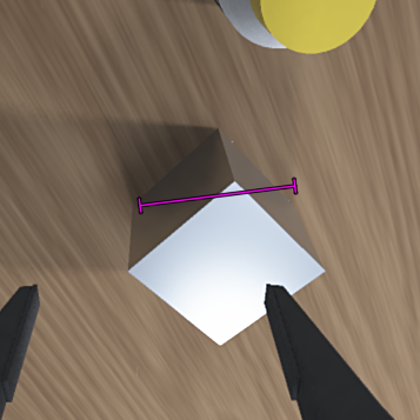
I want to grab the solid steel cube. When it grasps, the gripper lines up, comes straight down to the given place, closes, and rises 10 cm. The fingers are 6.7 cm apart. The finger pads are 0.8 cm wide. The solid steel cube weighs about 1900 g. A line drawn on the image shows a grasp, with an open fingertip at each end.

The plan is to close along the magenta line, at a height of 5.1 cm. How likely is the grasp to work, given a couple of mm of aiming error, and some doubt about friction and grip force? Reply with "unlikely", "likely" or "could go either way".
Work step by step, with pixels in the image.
Open fingertips: (140, 205) and (294, 185)
Way in: clear.
The fingers overlap it by 1.1 cm from their tips.
They meet a corner or a slope.
That's too steep for friction to hold.
Answer: unlikely
